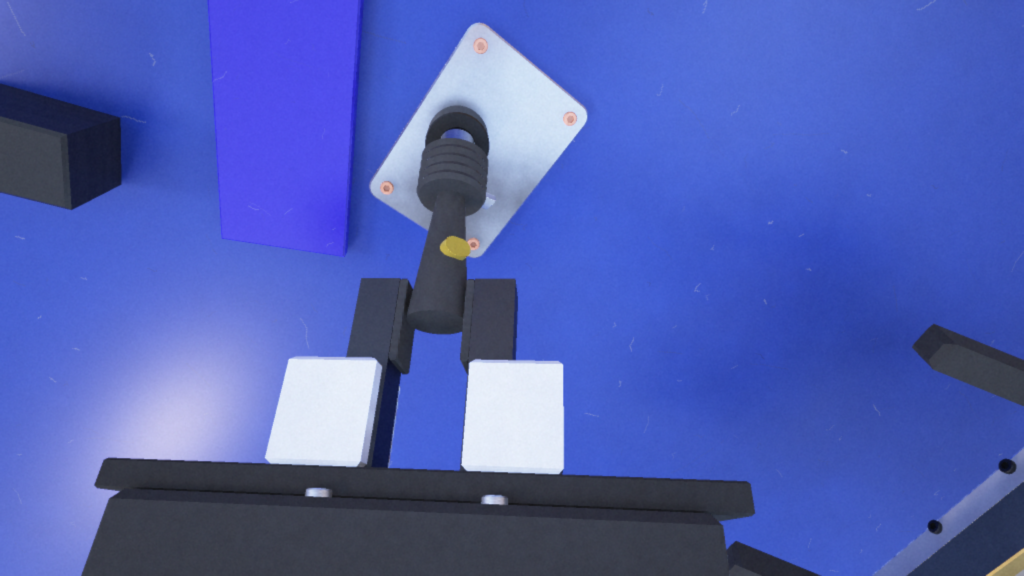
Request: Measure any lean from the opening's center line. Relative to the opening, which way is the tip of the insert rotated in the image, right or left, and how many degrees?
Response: Right, 6 degrees
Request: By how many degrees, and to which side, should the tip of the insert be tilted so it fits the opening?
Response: 6° to the left
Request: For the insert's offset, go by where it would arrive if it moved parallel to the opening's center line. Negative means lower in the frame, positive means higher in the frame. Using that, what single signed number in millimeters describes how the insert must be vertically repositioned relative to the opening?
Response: -2 mm
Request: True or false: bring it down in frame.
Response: True
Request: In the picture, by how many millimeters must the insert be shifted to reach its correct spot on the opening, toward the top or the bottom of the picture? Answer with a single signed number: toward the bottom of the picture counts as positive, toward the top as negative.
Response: +2 mm
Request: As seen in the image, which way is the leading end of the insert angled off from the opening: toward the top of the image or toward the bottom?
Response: top
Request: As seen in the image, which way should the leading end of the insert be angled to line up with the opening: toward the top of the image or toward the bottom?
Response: bottom
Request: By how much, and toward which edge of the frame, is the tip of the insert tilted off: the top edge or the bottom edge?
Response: 35° toward the top edge
